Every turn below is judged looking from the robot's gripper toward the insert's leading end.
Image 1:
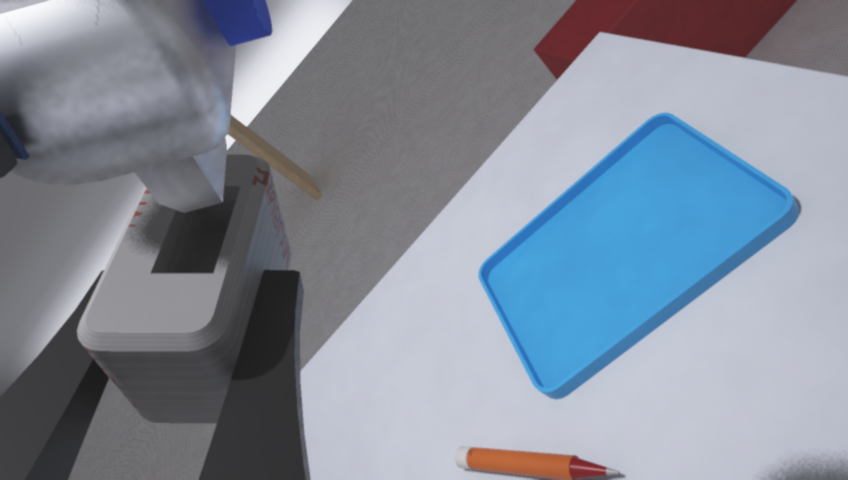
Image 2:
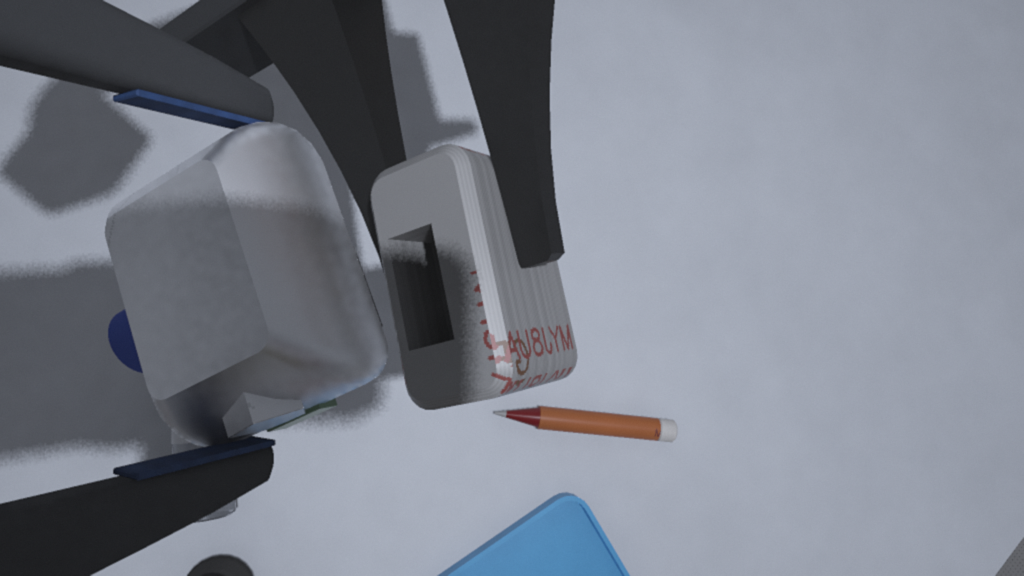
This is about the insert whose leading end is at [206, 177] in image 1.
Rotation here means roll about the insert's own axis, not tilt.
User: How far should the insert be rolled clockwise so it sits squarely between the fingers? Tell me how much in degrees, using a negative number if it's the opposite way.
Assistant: 24

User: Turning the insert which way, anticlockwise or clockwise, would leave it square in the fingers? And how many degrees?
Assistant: Clockwise, 24 degrees
